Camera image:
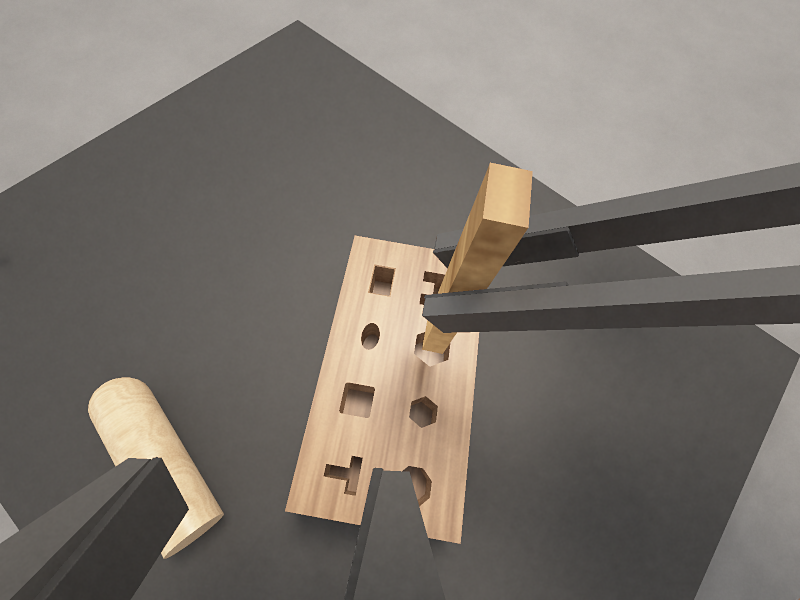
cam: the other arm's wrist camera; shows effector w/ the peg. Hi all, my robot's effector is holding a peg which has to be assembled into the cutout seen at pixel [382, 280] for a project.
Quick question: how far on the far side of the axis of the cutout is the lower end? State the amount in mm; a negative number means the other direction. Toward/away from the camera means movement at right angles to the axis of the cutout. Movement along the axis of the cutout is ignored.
-27
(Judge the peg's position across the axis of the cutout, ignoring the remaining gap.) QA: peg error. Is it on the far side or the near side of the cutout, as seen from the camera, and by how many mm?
Near side, 27 mm
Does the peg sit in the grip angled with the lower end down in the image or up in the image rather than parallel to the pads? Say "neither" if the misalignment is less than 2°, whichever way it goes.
neither
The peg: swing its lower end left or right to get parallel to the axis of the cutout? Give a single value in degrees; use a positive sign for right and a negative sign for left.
1
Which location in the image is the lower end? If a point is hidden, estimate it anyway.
[434, 336]
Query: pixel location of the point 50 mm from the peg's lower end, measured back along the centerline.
[471, 264]
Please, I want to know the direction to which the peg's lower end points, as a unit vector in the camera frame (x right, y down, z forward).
[-0.07, 0.39, 0.92]
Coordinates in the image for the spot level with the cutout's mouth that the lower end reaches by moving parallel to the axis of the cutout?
[427, 352]
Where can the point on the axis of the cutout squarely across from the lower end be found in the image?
[382, 254]
